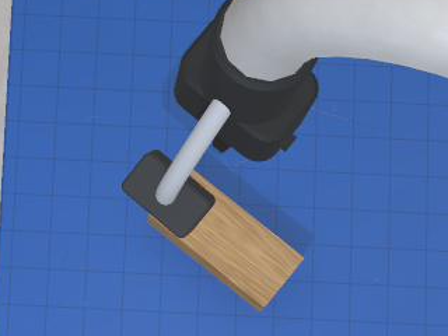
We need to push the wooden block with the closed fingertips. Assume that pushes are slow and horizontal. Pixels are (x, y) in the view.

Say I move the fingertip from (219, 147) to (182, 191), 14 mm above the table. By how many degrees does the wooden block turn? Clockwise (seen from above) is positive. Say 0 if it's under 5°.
-13
